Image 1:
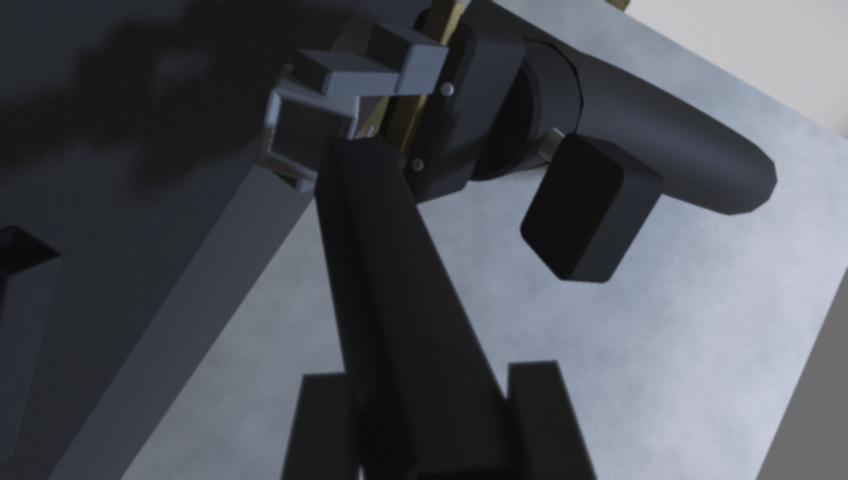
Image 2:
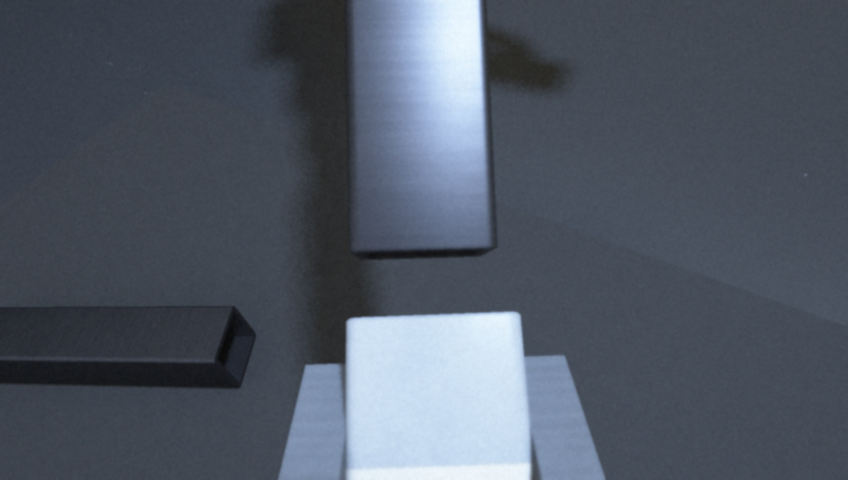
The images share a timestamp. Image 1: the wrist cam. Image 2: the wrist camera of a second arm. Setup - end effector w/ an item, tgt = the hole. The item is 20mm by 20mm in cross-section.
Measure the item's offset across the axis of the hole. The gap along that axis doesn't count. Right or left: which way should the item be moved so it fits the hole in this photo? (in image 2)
right

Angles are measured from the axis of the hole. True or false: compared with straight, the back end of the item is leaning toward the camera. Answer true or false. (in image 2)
true

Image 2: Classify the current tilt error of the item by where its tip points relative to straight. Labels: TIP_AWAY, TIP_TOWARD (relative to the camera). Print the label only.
TIP_AWAY

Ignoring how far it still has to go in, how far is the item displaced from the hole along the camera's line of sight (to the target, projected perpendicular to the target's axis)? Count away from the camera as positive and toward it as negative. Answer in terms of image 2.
-15.7 mm

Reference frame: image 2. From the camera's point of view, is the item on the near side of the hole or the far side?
The near side.

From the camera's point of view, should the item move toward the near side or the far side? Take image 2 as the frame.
Toward the far side.
